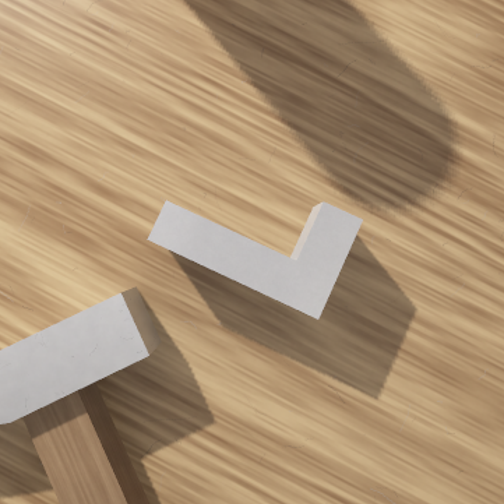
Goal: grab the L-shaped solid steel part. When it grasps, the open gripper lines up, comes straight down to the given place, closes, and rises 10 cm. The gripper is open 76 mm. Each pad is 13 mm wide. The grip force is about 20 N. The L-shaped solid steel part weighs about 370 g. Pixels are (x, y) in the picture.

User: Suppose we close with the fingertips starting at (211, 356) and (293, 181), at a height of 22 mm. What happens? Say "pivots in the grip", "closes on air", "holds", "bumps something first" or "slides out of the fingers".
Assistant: holds
